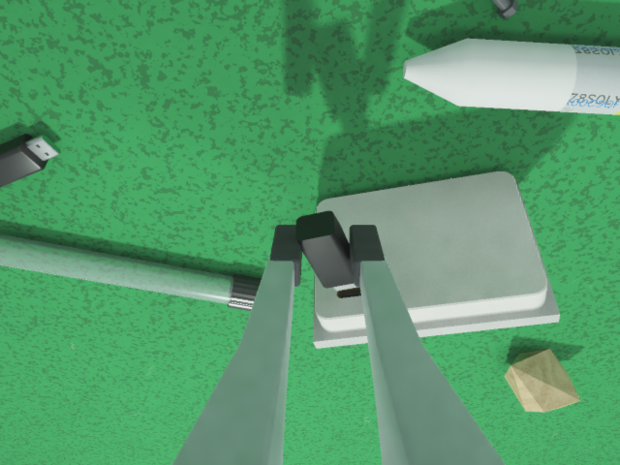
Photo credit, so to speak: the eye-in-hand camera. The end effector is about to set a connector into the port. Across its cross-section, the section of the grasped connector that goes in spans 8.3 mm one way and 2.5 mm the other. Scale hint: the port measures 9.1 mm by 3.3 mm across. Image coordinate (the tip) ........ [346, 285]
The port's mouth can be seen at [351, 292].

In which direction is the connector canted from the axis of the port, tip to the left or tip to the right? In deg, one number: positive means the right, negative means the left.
+4
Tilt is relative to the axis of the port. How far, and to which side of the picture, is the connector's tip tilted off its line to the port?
4° to the right
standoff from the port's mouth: 4 mm
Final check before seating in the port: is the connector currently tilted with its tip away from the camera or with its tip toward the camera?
It is tilted with its tip 3° away from the camera.
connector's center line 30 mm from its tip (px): [317, 229]
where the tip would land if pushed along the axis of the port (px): [349, 293]
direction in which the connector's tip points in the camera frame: [0.29, 0.56, 0.77]
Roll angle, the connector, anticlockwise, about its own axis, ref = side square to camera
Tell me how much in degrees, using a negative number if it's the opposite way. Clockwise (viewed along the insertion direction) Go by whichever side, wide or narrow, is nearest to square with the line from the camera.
-21
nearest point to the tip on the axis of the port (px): [348, 285]
